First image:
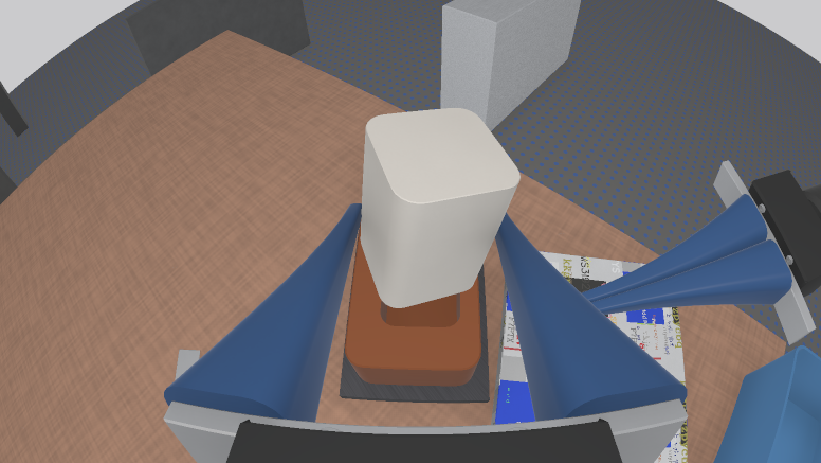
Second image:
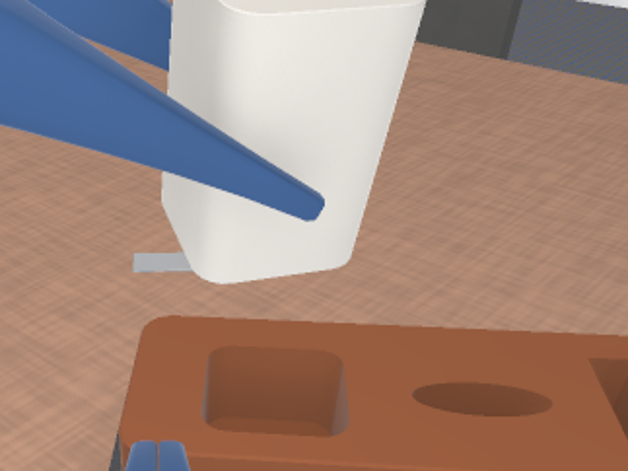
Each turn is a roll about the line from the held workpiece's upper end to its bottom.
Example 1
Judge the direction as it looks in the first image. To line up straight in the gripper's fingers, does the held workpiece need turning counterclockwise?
no

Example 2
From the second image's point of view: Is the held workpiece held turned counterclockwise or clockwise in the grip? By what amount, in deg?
21° counterclockwise

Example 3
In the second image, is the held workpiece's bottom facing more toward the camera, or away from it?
away

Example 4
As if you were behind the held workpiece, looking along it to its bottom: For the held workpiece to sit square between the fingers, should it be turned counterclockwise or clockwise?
clockwise

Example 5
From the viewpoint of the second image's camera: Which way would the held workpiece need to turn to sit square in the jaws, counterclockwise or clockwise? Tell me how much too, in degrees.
21° clockwise
